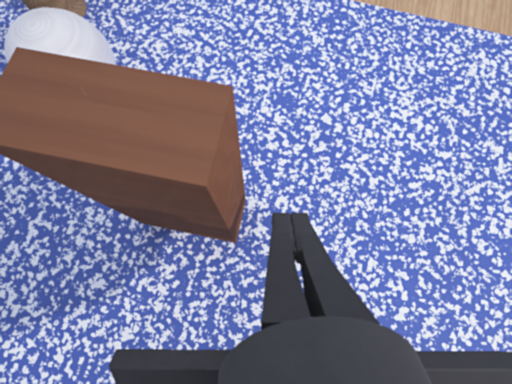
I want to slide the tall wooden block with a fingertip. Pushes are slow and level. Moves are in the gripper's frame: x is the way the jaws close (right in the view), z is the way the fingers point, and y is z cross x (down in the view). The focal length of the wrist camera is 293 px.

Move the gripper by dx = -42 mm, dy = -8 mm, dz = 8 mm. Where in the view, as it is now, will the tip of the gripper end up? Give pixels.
(213, 196)

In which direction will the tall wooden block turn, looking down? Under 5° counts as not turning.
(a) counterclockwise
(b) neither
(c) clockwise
b

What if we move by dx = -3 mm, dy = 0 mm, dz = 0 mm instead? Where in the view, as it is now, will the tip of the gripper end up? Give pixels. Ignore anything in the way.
(284, 218)

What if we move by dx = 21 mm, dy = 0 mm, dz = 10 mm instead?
(324, 207)
